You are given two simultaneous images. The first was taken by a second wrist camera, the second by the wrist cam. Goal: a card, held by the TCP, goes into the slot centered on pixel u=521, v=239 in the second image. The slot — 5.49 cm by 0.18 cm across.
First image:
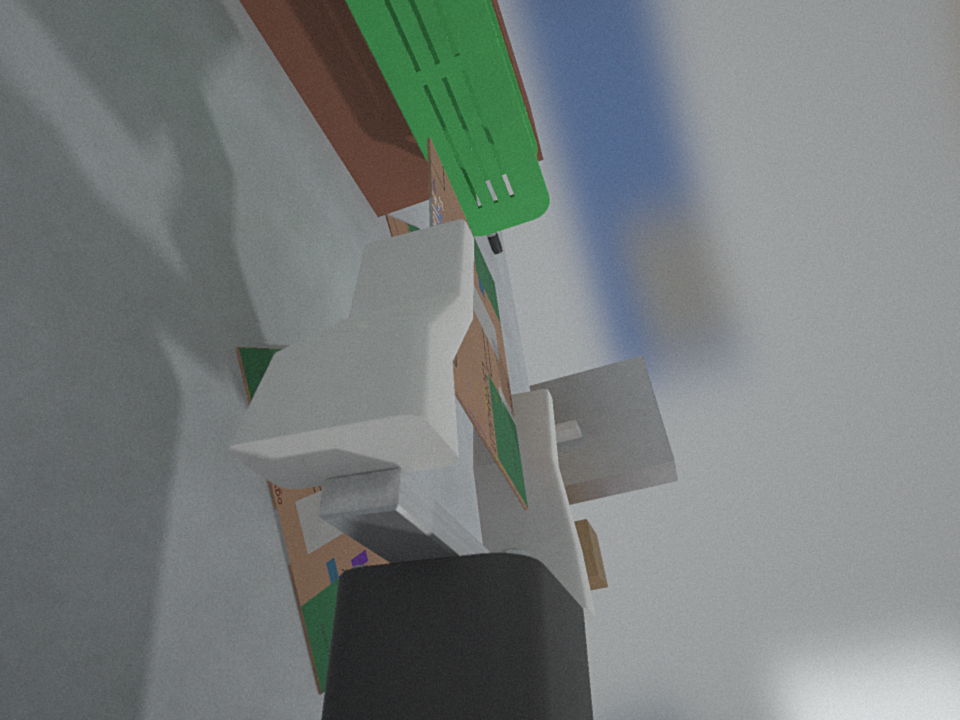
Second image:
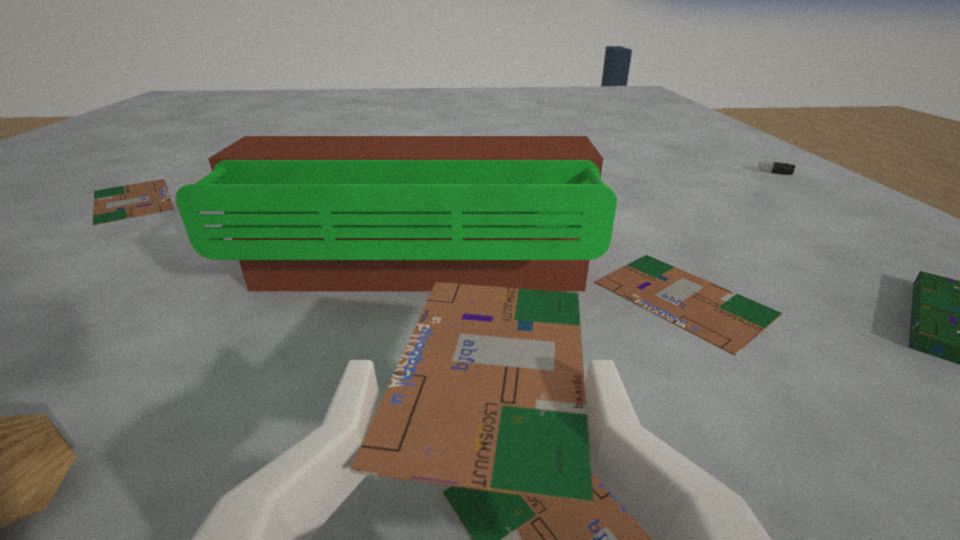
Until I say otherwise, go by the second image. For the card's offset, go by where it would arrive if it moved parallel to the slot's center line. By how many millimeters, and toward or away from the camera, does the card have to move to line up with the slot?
5 mm away from the camera.

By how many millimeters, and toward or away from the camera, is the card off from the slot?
5 mm toward the camera.

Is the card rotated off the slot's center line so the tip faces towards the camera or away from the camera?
Away

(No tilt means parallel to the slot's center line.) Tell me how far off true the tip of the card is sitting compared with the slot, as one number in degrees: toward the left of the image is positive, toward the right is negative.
-8°

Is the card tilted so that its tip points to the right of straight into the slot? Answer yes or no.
yes

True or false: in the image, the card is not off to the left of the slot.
False
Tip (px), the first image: (464, 217)
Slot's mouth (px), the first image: (455, 152)
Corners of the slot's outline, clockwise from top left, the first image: (422, 87), (427, 85), (481, 206), (477, 207)
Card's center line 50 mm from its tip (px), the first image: (475, 328)
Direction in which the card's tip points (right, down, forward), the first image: [-0.08, -0.71, 0.71]
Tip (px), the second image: (505, 288)
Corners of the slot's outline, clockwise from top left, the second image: (463, 238), (578, 238), (578, 241), (463, 241)
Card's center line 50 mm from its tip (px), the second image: (488, 376)
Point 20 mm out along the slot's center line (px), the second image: (524, 260)
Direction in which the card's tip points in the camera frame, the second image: [0.14, -0.47, 0.87]
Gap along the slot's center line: 47 mm
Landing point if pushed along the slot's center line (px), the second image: (500, 233)
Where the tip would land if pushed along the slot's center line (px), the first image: (453, 127)
